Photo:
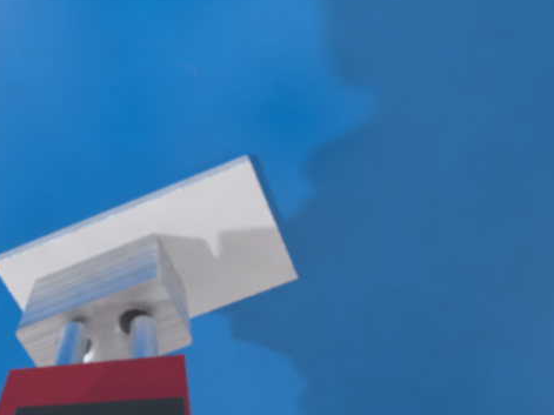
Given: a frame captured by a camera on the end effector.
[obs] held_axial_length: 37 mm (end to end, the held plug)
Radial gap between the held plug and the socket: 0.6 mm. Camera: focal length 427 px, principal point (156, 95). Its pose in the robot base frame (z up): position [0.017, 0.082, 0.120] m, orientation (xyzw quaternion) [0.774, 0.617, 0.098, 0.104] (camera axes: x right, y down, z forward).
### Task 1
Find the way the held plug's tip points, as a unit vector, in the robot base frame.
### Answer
[0.00, 0.00, -1.00]
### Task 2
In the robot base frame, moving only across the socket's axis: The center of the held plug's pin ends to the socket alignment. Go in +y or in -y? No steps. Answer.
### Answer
-y
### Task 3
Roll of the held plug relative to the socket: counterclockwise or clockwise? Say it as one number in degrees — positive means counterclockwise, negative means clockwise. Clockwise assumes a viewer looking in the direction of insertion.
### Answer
-19
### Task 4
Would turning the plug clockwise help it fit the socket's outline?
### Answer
No.
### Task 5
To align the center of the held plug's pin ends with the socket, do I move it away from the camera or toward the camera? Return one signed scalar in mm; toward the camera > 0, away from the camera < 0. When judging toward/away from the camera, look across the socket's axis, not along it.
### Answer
-3.2
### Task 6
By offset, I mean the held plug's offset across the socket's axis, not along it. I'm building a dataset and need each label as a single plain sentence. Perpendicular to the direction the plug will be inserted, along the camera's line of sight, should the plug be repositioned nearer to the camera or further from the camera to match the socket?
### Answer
It should be repositioned further from the camera.
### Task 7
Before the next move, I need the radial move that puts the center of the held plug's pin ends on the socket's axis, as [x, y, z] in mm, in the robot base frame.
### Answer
[2.8, -1.7, 0.0]
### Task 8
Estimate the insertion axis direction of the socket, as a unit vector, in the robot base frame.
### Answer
[0.00, 0.00, -1.00]
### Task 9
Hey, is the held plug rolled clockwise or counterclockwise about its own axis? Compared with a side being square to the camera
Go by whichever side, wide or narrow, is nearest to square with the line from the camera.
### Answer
counterclockwise
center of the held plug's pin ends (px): (109, 329)
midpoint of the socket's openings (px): (104, 337)
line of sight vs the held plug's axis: 45°
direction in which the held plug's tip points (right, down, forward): [-0.03, -0.28, 0.96]
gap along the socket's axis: 1.4 mm
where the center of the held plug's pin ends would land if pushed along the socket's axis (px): (109, 323)
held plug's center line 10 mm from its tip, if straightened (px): (103, 383)
